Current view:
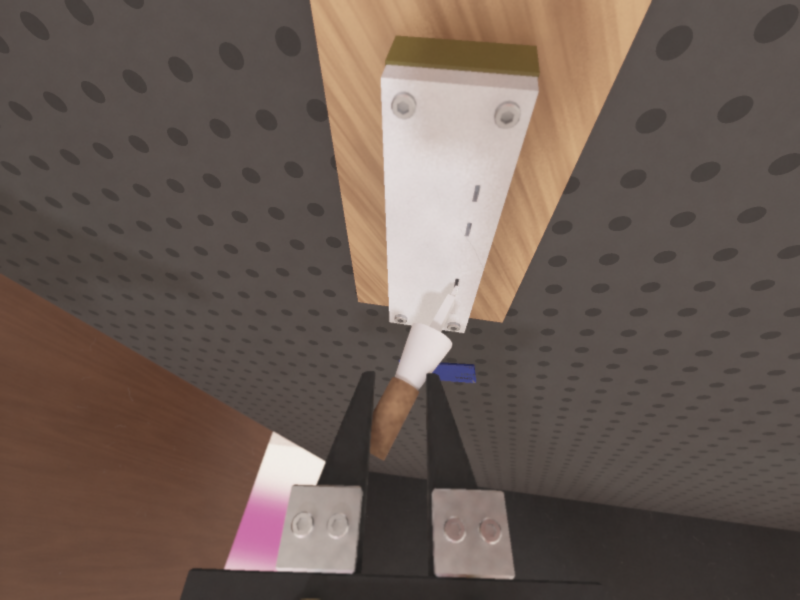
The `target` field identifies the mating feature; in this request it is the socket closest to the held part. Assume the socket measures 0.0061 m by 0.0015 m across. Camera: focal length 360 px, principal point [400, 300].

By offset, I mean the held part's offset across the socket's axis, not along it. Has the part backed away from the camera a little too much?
No

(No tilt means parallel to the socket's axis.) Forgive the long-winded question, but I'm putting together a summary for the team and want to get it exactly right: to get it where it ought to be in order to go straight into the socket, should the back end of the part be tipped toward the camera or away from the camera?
Toward

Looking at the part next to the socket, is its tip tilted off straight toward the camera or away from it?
Its tip is tilted off toward the camera.

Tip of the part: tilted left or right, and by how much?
Right by 20°

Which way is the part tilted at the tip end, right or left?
Right
